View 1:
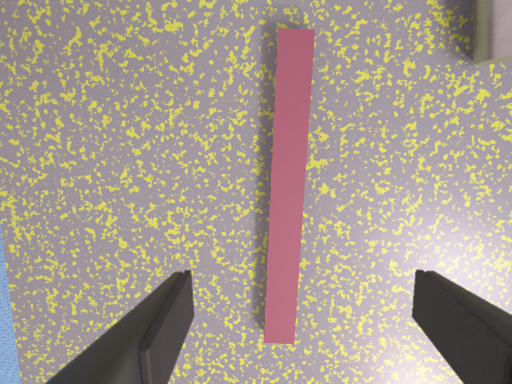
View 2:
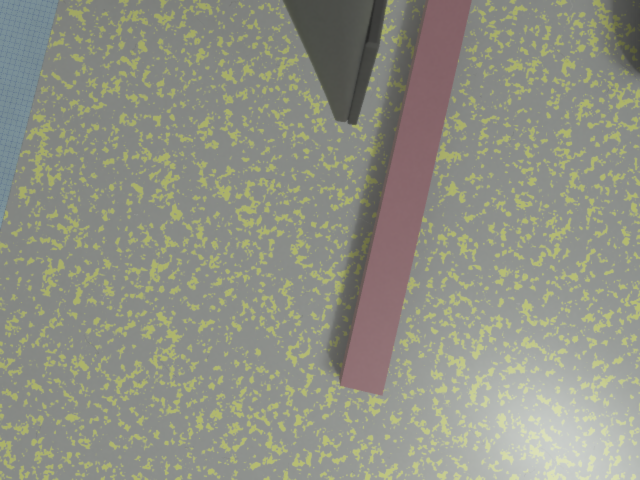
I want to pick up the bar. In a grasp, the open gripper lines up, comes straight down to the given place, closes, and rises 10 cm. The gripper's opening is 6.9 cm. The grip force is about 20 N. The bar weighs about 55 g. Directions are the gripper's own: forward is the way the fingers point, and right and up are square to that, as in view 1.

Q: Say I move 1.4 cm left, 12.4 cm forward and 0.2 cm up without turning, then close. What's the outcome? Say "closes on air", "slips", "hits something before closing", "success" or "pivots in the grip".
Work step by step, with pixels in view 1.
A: Open fingertips: (214, 200) and (311, 199)
Their height above the table: 0.7 cm
Way in: clear.
The fingers overlap it by 0.5 cm from their tips.
Width at the pads: 2.2 cm
Once gripped, the pads press on it head-on.
Weight: about 55 g
Center of mass: (286, 200), 0.0 cm horizontally from the middle of where it's gripped
The pads can hold that.
Answer: success

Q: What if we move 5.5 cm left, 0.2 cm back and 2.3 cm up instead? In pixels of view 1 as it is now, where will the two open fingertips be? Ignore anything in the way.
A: (9, 227) and (232, 225)

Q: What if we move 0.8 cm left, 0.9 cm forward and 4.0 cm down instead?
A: (184, 378) and (370, 380)

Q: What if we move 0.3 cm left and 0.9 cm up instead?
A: (181, 264) and (403, 264)

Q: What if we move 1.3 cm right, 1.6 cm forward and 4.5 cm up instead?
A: (235, 148) and (441, 144)

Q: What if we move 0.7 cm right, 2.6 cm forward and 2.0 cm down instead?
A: (227, 305) and (396, 305)

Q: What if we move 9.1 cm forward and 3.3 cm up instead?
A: (226, 162) and (345, 160)

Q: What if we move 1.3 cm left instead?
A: (153, 293) and (370, 293)
